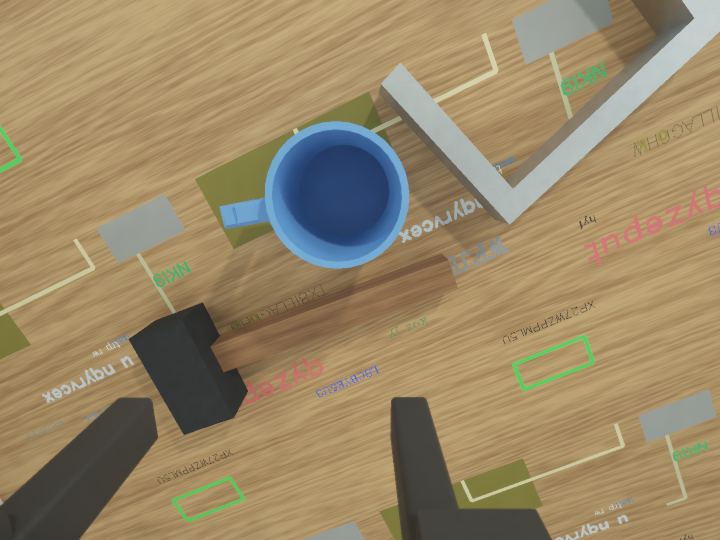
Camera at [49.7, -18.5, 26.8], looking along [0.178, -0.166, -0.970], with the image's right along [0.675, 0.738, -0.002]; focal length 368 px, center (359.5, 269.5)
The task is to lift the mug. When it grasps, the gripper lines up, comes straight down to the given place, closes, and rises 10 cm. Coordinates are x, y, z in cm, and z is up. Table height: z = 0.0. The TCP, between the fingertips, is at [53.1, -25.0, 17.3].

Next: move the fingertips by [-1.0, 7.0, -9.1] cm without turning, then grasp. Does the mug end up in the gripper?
Yes.

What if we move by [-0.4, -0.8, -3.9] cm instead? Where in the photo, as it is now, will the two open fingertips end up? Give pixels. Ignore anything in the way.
[188, 360] and [360, 360]

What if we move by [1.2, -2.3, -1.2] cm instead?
[159, 456] and [360, 456]

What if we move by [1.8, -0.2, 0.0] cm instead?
[197, 458] and [423, 458]

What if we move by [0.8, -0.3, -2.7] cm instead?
[205, 390] and [391, 389]
